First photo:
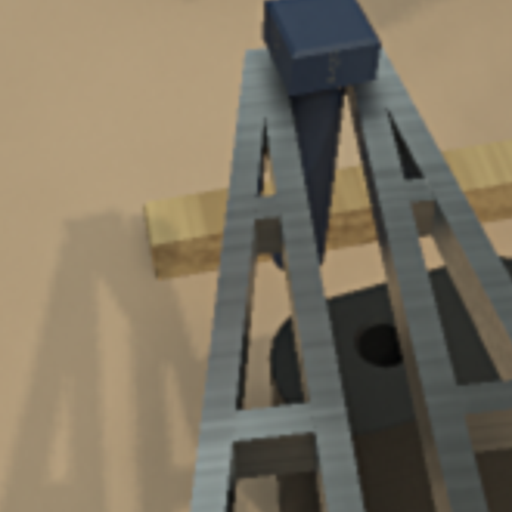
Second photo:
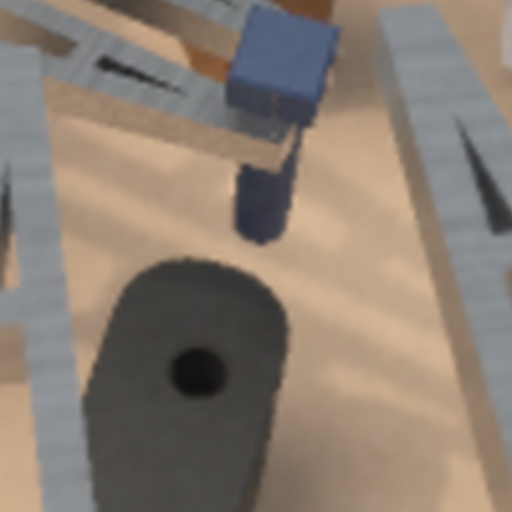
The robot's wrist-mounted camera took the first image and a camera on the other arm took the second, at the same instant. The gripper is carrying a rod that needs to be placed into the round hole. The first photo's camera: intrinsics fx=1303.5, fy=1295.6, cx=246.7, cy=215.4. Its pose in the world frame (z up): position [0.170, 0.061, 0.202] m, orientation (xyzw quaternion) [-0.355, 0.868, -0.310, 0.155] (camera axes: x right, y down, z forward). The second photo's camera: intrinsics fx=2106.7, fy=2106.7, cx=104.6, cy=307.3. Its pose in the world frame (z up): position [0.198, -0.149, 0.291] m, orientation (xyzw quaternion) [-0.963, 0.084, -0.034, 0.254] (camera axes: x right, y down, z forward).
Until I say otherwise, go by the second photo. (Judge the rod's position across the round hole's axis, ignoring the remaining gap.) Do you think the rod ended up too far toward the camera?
No

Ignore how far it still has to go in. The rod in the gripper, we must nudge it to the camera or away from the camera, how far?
To the camera, 11.1 mm.

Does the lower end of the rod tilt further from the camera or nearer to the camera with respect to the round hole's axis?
further

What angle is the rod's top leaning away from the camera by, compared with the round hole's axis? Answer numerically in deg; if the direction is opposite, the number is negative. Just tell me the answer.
-5

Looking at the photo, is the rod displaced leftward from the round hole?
No

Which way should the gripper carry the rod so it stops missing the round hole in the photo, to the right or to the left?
It should carry it to the left.
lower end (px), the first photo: (298, 254)
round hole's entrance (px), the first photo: (384, 342)
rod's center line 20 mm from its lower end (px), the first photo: (308, 148)
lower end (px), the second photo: (259, 219)
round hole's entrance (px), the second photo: (198, 369)
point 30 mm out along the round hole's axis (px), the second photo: (214, 252)
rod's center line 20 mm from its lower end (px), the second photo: (271, 142)
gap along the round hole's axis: 21.4 mm
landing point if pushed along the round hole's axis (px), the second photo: (246, 303)
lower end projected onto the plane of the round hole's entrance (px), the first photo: (300, 346)
